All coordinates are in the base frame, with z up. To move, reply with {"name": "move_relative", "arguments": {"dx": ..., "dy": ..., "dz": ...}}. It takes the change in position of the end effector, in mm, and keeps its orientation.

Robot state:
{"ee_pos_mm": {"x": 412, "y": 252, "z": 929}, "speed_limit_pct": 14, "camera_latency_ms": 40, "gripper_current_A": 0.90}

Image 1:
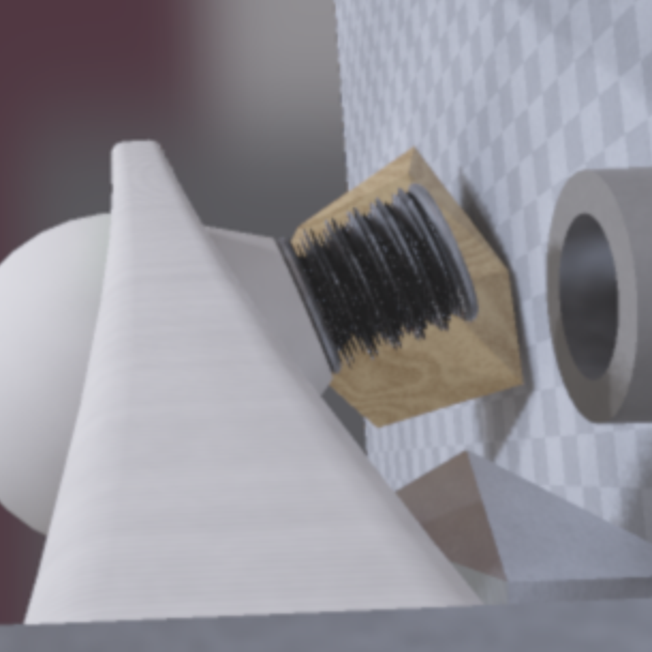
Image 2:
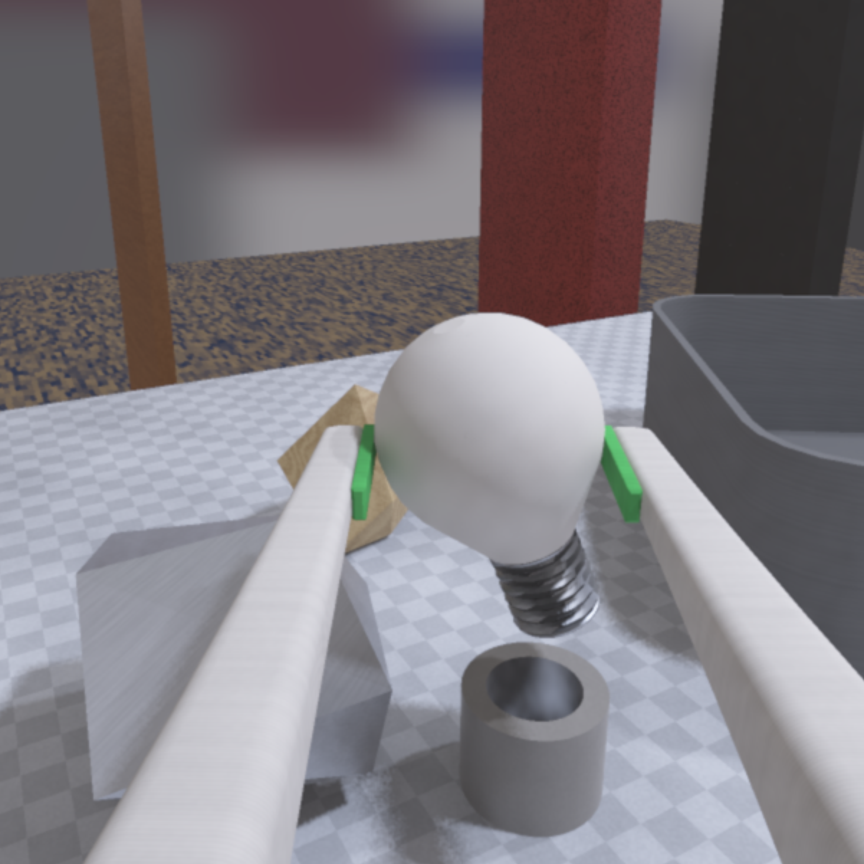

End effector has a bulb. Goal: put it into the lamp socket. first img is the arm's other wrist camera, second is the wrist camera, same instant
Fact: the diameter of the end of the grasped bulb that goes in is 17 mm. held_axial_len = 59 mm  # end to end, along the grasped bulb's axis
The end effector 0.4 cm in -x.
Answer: {"name": "move_relative", "arguments": {"dx": -4, "dy": 0, "dz": 0}}

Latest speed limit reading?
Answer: 14%
